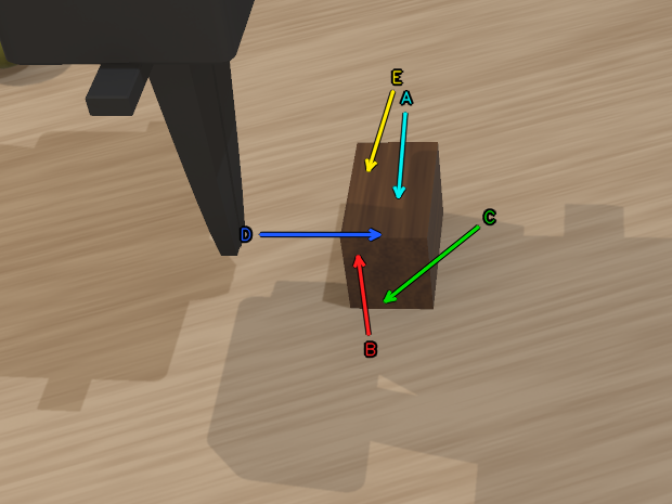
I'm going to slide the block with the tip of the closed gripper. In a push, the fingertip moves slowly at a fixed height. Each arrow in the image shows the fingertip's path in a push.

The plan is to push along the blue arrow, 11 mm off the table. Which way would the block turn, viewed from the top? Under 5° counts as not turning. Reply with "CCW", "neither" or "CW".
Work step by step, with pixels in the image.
The push goes from (261, 234) to (379, 234).
In the image, it goes mostly right.
The center of mass is at (394, 224). Projected to the push's height, it's at (395, 234).
The push's line passes through the center of mass.
Pushing right, through the center of mass, slides it with almost no turn.
Answer: neither
